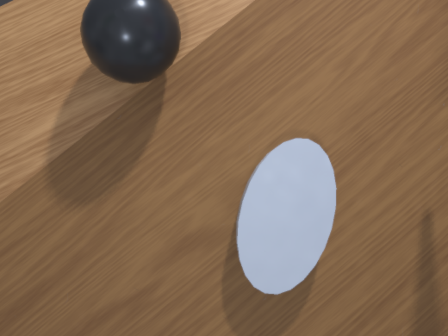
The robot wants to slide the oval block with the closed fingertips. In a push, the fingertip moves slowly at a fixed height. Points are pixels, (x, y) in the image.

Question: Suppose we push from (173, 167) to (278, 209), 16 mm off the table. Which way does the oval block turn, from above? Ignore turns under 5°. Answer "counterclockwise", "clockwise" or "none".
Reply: none

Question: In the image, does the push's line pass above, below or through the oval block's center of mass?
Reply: Through it

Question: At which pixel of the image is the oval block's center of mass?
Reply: (284, 213)
